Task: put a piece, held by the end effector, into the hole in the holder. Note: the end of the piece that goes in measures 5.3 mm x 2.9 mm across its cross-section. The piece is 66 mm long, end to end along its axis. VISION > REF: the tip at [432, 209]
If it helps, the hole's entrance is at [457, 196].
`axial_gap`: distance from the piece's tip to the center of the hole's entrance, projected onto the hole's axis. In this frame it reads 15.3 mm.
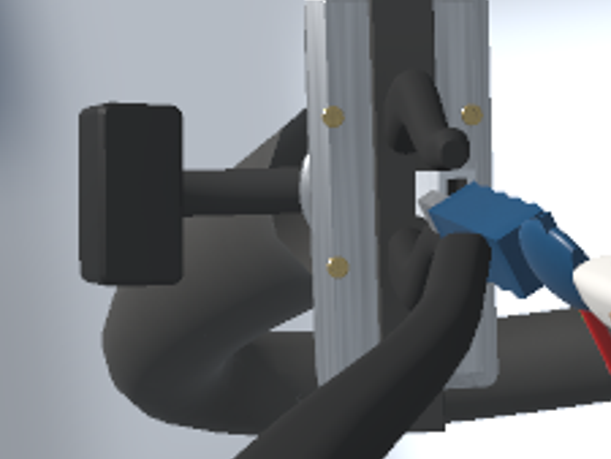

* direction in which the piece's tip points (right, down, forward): [-0.46, -0.19, 0.87]
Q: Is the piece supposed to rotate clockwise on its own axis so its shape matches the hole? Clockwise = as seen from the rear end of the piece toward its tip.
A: yes
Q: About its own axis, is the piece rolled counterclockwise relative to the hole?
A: yes
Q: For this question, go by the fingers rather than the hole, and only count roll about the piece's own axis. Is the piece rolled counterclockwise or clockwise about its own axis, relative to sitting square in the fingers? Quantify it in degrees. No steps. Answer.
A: 29° counterclockwise
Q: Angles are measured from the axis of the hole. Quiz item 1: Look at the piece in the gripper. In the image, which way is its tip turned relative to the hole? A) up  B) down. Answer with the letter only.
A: A
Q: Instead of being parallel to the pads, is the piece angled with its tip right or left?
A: left
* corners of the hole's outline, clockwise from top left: [446, 178], [466, 178], [467, 213], [447, 213]
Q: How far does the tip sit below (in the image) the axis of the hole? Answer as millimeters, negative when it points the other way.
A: 1.8
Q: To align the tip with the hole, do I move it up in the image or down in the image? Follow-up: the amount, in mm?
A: 1.8 mm up
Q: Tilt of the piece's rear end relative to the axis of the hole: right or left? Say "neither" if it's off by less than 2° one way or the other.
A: right
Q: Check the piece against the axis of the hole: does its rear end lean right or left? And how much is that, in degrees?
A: 16° right
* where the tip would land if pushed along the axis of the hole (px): [421, 207]
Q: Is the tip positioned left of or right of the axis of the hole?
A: left
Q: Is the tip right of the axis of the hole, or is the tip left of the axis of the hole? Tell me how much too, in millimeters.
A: 5.6 mm left
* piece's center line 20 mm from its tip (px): [490, 234]
